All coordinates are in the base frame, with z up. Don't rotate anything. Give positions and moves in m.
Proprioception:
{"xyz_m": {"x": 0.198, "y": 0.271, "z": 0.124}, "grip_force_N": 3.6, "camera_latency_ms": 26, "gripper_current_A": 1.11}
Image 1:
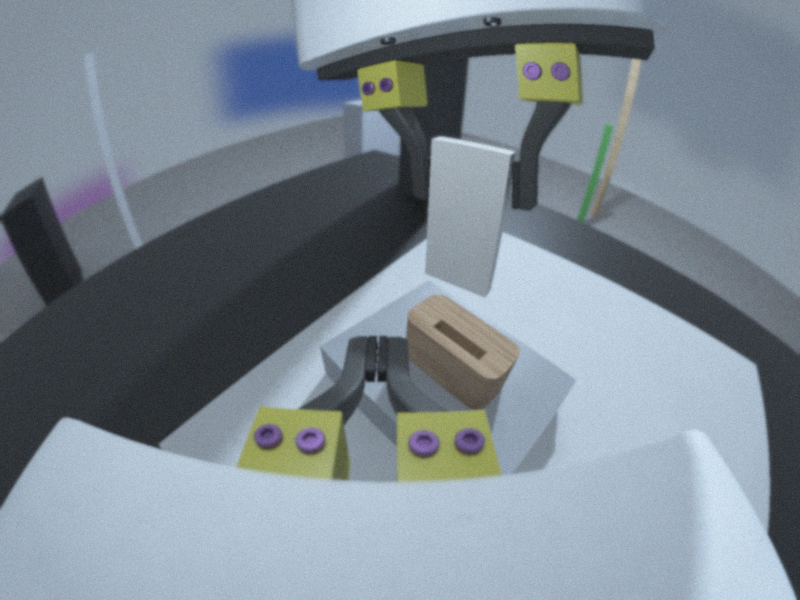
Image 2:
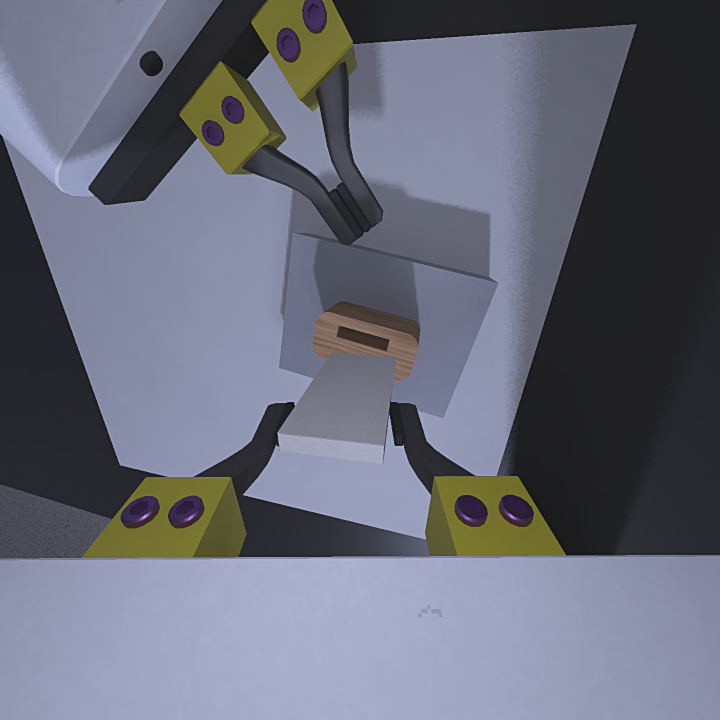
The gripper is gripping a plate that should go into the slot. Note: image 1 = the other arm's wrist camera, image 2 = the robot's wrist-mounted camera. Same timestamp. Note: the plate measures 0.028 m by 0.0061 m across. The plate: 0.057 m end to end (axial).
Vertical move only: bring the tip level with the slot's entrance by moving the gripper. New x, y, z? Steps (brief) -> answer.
Now at {"x": 0.198, "y": 0.271, "z": 0.124}
Move by {"x": 0.000, "y": 0.000, "z": -0.032}
x: 0.198 + 0.000 = 0.198
y: 0.271 + 0.000 = 0.271
z: 0.124 - 0.032 = 0.092
Answer: {"x": 0.198, "y": 0.271, "z": 0.092}
